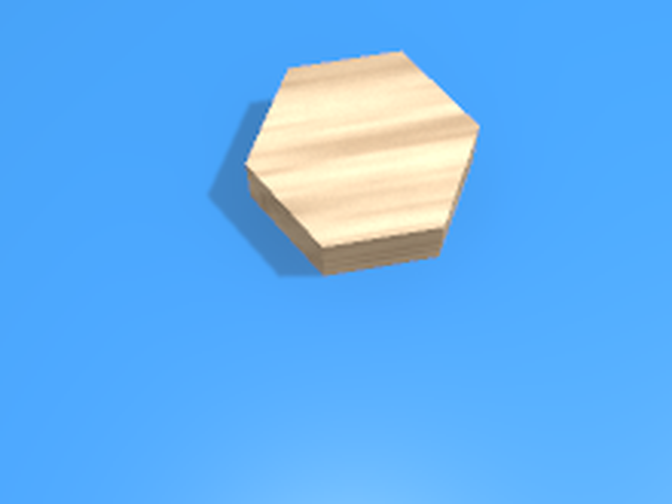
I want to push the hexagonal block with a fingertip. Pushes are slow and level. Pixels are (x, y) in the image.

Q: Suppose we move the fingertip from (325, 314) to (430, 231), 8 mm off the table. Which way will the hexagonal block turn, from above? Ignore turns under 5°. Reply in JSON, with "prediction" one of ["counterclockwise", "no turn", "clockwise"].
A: {"prediction": "counterclockwise"}
